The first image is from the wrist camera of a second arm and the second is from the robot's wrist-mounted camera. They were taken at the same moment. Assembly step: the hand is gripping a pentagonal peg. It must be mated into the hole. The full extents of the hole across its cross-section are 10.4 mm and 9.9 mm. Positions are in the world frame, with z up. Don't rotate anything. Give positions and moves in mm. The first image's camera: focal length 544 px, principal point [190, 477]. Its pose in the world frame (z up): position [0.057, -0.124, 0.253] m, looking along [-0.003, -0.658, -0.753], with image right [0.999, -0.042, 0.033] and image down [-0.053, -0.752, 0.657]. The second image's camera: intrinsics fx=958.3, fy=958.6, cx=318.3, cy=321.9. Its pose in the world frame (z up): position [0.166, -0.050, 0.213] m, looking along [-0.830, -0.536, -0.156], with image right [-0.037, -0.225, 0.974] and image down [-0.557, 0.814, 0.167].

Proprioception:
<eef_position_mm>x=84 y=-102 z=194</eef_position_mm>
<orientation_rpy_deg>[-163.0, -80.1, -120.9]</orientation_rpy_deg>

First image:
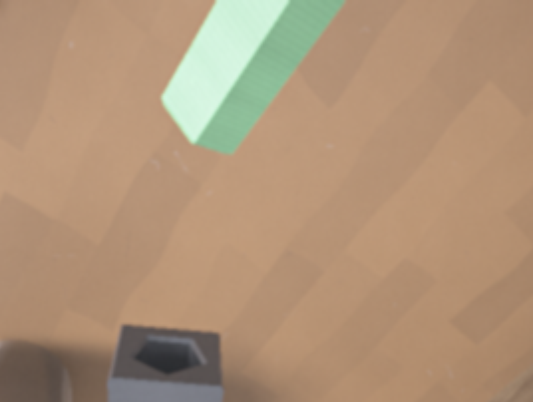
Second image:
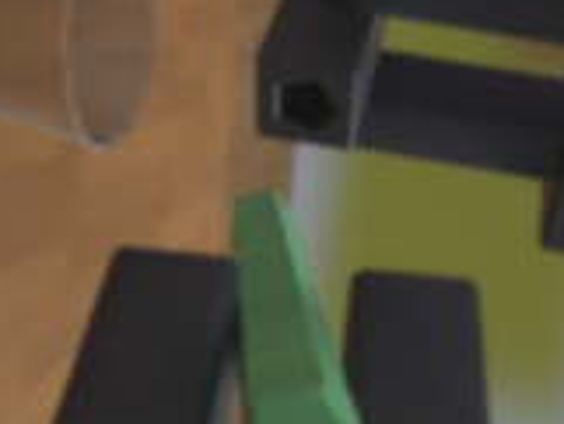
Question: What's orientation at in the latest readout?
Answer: [-163.0, -80.1, -120.9]
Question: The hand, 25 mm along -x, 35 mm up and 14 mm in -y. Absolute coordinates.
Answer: x=59 y=-116 z=229
